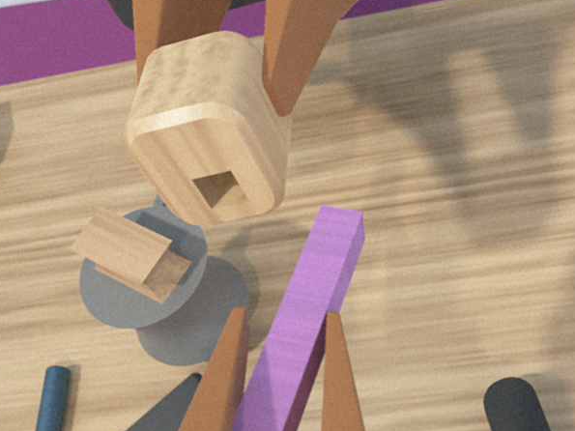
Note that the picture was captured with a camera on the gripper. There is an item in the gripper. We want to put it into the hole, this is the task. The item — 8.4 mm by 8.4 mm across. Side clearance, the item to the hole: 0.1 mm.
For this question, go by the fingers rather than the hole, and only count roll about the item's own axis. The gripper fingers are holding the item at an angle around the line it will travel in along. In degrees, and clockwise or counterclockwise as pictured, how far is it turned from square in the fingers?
7 degrees, counterclockwise
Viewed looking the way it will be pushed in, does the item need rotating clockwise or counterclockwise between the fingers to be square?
clockwise
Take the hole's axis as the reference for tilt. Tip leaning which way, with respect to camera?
Toward the camera.
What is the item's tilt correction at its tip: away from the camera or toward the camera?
The tip needs 6° away from the camera.
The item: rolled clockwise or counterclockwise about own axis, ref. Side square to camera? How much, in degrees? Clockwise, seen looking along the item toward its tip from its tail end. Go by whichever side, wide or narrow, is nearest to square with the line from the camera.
Counterclockwise, 18°
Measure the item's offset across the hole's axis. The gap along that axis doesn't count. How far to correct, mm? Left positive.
25.2 mm
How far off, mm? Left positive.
-25.2 mm
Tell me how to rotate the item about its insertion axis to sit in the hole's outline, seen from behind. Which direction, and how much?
Counterclockwise, 14 degrees
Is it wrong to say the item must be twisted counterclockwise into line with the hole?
No
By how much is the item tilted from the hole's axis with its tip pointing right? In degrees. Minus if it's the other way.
14
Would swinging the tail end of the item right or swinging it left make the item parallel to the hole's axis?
Right
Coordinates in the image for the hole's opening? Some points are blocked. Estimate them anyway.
[220, 190]
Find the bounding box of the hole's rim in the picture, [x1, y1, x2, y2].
[191, 170, 249, 209]
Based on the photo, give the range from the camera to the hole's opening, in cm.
15.4 cm
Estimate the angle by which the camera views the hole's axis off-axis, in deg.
45°
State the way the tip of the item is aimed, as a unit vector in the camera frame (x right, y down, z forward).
[0.25, -0.82, 0.52]
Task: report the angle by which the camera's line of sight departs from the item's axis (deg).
52°
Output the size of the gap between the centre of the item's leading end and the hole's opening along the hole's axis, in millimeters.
7.8 mm
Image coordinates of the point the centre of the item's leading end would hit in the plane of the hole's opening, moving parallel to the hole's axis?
[344, 195]
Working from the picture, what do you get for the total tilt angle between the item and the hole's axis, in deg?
15°
